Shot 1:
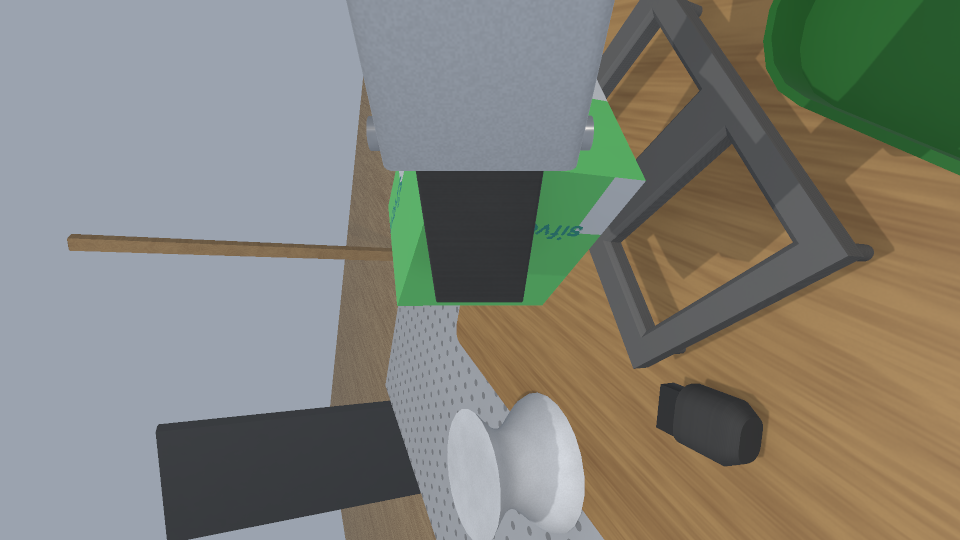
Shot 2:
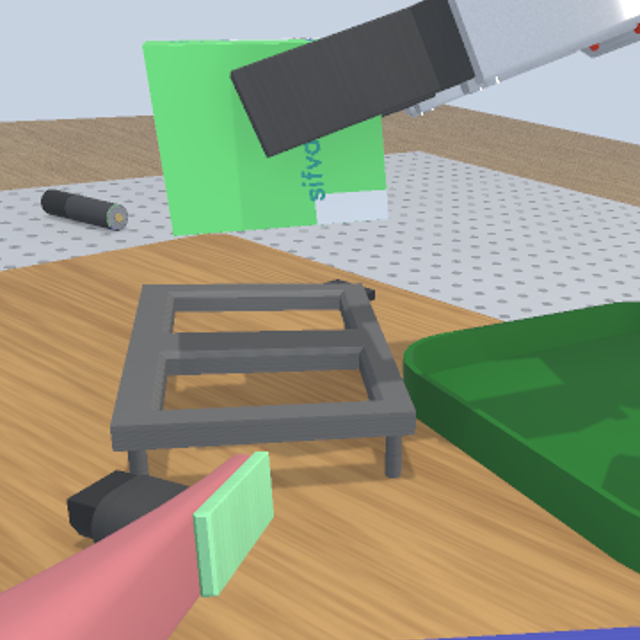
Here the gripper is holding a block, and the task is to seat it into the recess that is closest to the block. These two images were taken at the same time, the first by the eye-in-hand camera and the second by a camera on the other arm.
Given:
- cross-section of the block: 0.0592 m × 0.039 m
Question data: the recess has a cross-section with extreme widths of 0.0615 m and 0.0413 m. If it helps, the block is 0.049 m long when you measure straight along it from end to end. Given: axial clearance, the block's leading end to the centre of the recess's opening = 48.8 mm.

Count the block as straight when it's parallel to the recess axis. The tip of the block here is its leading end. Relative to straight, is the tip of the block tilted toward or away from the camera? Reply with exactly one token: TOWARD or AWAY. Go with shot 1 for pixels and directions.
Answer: TOWARD
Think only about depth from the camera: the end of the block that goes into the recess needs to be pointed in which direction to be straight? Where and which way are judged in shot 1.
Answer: Away from the camera
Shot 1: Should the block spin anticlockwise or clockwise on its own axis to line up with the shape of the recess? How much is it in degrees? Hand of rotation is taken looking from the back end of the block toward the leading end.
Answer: Clockwise, 3°
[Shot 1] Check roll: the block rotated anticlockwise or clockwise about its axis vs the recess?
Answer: Anticlockwise
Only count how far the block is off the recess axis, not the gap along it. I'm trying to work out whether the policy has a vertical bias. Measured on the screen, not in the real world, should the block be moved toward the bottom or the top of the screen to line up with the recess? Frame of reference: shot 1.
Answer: Bottom
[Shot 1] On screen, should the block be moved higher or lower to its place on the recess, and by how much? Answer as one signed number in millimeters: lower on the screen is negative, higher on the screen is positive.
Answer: -10 mm
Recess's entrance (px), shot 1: x=679, y=241
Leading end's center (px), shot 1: x=566, y=202
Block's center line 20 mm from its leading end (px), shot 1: x=506, y=197
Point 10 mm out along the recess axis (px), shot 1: x=658, y=240
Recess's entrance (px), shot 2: x=268, y=375
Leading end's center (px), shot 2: x=278, y=214
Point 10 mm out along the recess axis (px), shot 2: x=266, y=345
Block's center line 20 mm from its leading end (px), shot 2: x=270, y=146
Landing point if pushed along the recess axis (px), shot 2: x=282, y=364
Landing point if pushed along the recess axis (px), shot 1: x=679, y=214
